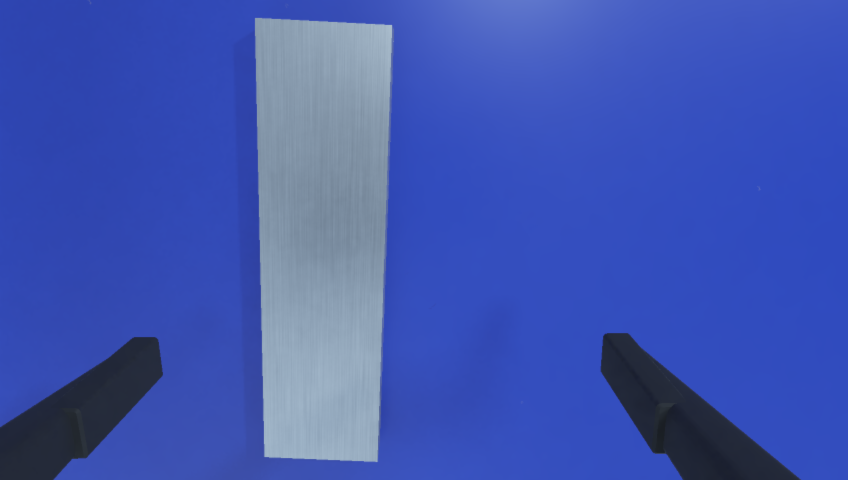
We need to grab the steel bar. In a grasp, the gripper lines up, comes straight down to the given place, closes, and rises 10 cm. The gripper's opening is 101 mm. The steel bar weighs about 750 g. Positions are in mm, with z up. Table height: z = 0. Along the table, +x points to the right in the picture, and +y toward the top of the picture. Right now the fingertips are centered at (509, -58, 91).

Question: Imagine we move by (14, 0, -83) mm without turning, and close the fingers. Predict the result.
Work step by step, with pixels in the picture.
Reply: Open fingertips: (299, 257) and (571, 255)
Their height above the table: 8 mm
Way in: a finger hits the steel bar at (280, 249).
Answer: A finger hits the steel bar on the way in.

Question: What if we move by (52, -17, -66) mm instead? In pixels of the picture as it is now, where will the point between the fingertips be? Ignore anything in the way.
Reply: (543, 316)

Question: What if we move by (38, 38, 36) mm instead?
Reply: (608, 228)

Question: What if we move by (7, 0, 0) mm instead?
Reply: (411, 354)

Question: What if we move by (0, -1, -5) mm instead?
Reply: (382, 350)

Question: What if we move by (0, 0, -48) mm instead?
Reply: (392, 287)

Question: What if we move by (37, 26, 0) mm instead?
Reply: (549, 246)
